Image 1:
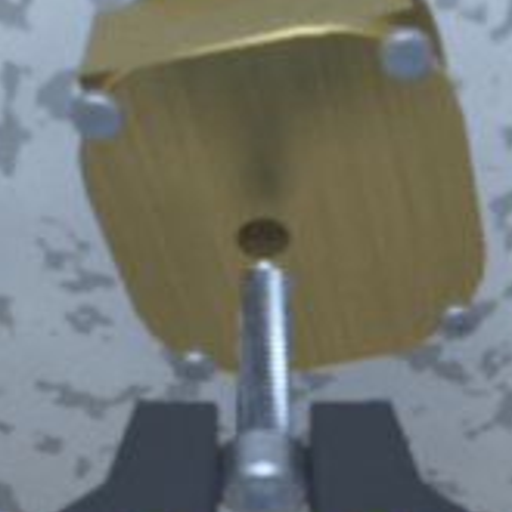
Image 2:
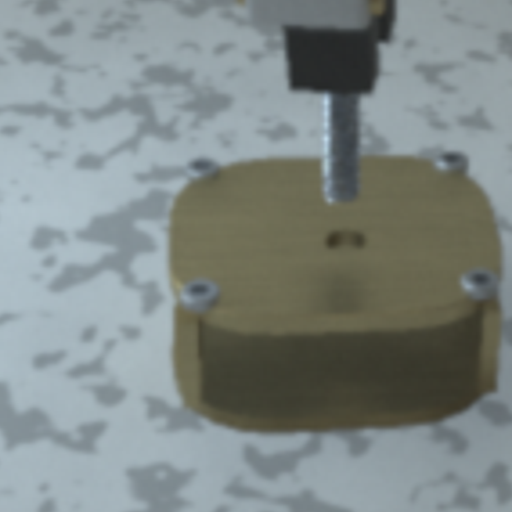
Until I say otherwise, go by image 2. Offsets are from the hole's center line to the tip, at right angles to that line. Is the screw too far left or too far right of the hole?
left

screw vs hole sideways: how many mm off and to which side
0.8 mm, left
